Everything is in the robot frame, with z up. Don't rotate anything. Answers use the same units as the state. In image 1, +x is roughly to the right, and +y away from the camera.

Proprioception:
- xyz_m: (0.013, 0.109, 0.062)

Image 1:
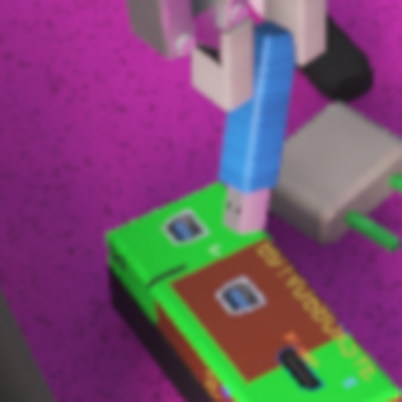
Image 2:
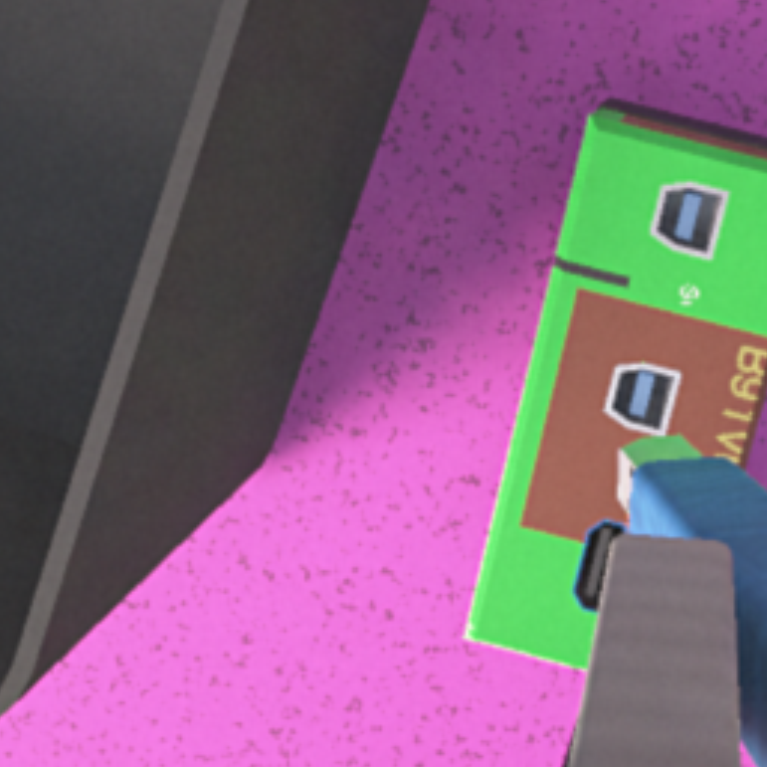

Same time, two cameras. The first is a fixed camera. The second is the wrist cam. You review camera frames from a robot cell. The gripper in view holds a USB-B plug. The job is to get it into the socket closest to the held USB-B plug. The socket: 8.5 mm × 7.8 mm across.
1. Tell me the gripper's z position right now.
0.062
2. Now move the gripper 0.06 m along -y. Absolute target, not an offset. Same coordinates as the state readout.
(0.013, 0.049, 0.062)
